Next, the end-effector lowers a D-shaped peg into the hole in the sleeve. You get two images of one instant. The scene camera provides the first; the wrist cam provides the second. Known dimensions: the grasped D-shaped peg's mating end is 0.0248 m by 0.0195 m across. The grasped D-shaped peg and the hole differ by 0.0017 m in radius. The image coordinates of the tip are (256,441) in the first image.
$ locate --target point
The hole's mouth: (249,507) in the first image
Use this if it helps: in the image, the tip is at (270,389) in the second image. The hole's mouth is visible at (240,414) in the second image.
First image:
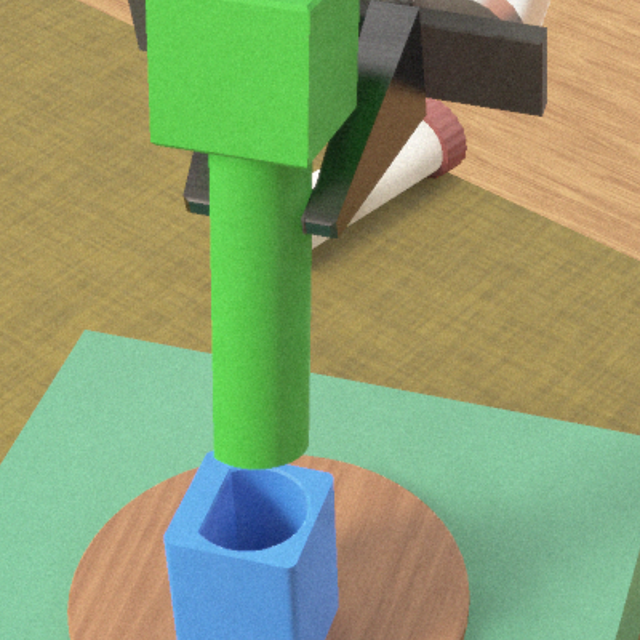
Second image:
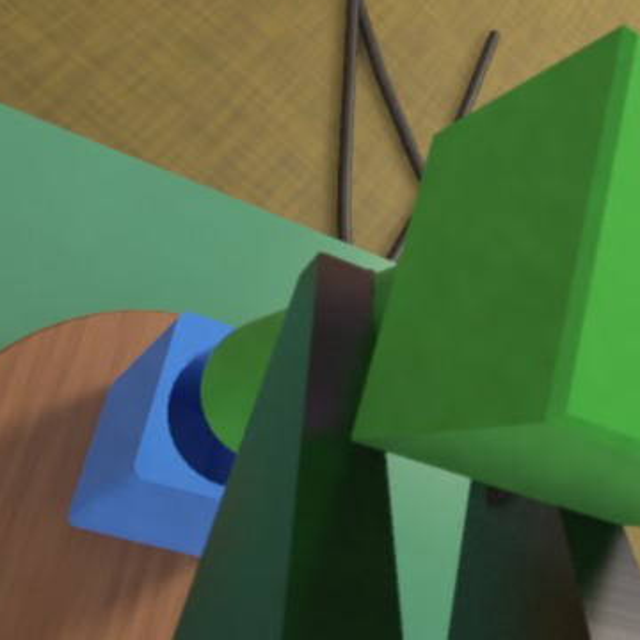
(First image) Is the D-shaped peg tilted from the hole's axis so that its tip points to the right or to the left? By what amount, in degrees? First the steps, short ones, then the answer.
Tip at (256,441)
50 mm back along its center line: (256,253)
If it were straight, that would be at (244,277)
The difference has a component of 14.5 px to the right
At about 4.51 px/mm, that's 14.5 / 4.51 = 3.2 mm
Its back end leans asin(3.2 / 50) = 4° that way, so its tip points to the left
=> Left, 4°

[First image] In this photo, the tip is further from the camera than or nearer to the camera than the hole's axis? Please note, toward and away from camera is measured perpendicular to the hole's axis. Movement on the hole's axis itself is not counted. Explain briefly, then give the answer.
The first image: tip at (256,441), hole at (249,507)
The second image: tip at (270,389), hole at (240,414)
Let g be the gap along the axis, d the offset away from the first image's camera, and s the offset to the right in the first image
s ≈ 2.9 mm
In the first image it looks 15.6 mm out along the axis: 0.7 g + 0.71 d = 15.6
In the second image it looks -0.6 mm across the axis (down is positive): 0.88 d - 0.47 s = -0.6
Solving: g = 21.4 mm, d = 0.9 mm
=> Further

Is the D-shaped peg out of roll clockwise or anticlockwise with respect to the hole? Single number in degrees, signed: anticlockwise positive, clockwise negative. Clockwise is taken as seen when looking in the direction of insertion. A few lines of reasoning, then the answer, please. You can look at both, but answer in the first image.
Across its tip, its midline runs from (218,434) to (295,448)
Matched to the hole, that would run from (218,434) to (295,448)
So it's rolled about 0°
=> 0

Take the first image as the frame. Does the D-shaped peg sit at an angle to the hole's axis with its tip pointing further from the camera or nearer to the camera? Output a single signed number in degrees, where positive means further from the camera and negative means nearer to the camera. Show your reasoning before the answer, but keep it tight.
Tip at (256,441)
50 mm back along its center line: (256,253)
If it were straight, that would be at (244,277)
The difference has a component of 27.1 px further from the camera
At about 2.81 px/mm, that's 27.1 / 2.81 = 9.6 mm
Its back end leans asin(9.6 / 50) = 11° that way, so its tip points nearer to the camera
=> -11

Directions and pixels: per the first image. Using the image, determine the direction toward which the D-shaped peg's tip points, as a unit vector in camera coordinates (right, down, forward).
[-0.06, 0.85, 0.53]

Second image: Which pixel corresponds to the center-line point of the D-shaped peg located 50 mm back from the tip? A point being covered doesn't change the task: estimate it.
(399,360)

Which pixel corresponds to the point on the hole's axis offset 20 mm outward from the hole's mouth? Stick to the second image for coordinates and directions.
(281,385)

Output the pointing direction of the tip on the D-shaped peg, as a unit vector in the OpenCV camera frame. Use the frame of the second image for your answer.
[-0.54, 0.22, 0.82]

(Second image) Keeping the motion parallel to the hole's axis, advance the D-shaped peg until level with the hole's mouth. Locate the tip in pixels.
(226,419)

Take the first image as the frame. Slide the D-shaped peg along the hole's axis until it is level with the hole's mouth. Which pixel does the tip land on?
(261,503)
